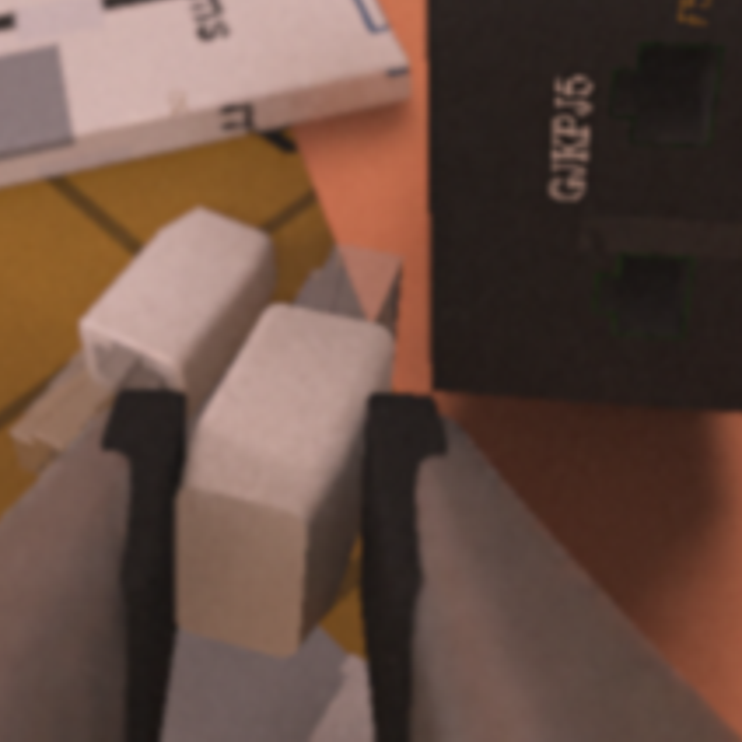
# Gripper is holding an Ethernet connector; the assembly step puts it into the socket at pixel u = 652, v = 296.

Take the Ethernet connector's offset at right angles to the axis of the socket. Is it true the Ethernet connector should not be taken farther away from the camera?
No
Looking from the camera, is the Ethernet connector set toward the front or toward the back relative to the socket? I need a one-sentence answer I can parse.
It is set toward the front.
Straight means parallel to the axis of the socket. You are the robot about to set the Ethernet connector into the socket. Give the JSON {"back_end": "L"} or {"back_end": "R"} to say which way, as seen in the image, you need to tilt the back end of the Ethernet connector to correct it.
{"back_end": "R"}
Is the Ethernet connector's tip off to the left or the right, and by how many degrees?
The right, 8°
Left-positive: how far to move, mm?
-28.8 mm
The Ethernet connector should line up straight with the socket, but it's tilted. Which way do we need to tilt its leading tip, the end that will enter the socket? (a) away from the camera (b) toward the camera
b
